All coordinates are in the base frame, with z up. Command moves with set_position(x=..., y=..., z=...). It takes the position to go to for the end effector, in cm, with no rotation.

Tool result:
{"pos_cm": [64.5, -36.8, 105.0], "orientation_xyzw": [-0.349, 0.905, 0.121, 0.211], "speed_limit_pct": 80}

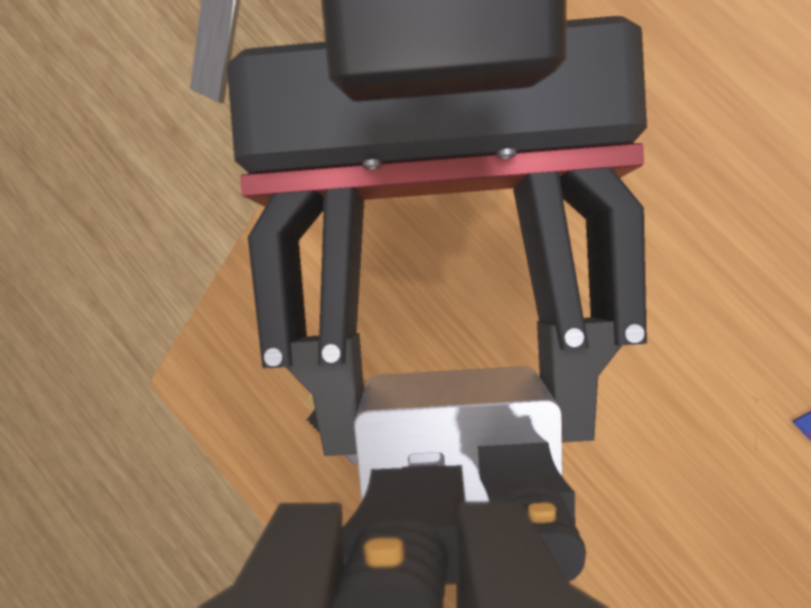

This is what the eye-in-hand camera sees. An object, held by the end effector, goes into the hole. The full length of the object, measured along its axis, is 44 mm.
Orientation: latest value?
[-0.349, 0.905, 0.121, 0.211]
